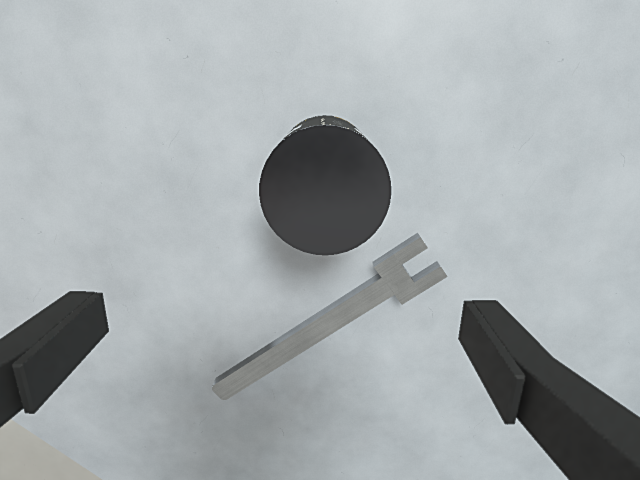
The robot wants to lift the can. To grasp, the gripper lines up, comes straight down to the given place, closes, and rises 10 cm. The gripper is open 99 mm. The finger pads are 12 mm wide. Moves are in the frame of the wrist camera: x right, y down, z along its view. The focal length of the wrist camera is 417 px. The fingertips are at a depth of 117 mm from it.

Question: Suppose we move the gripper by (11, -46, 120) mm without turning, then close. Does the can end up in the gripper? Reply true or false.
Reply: true

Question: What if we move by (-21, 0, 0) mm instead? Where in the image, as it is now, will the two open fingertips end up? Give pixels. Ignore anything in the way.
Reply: (33, 312) and (386, 320)

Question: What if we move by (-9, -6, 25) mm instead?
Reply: (117, 282) and (408, 288)

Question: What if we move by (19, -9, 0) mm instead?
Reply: (176, 280) and (529, 288)

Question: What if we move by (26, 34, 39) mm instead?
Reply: (229, 383) and (494, 389)

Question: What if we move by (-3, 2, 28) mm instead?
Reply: (139, 303) and (425, 309)

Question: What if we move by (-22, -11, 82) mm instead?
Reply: (148, 259) and (356, 264)

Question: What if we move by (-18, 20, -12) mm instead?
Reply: (8, 400) and (403, 409)

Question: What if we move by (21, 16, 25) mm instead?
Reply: (204, 344) and (496, 351)
